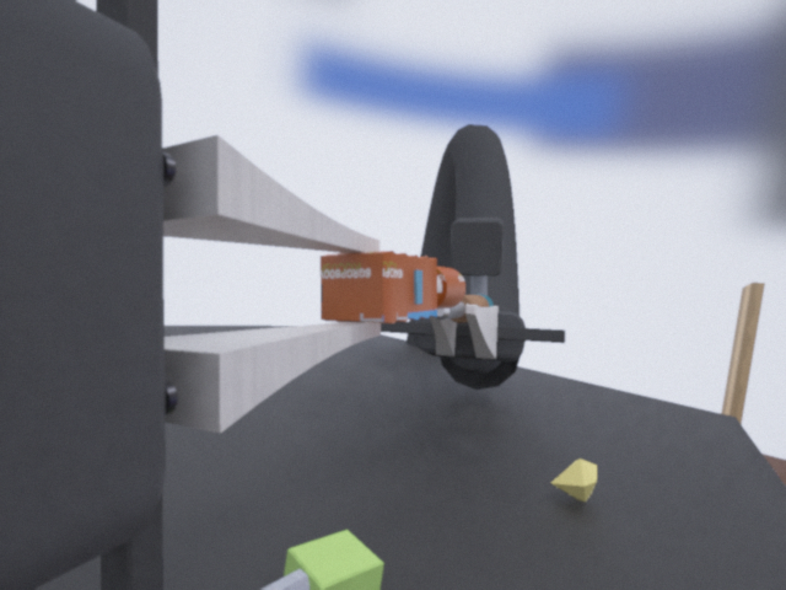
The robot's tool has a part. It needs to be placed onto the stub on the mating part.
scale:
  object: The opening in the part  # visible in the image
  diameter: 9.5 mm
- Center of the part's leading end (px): [446, 288]
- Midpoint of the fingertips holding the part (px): [375, 287]
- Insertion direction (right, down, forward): [0.43, 0.01, 0.90]
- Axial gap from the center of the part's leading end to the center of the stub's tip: 3.5 mm
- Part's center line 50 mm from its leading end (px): [398, 287]
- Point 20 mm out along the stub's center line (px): [424, 312]
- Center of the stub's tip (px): [439, 311]
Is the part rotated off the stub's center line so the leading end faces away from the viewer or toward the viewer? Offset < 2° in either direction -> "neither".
neither
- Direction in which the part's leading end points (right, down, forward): [0.45, 0.00, 0.89]
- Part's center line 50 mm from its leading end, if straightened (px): [401, 286]
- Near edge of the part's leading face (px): [465, 287]
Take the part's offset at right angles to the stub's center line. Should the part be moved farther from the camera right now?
Yes
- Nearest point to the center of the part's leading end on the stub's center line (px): [437, 311]
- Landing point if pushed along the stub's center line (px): [448, 288]
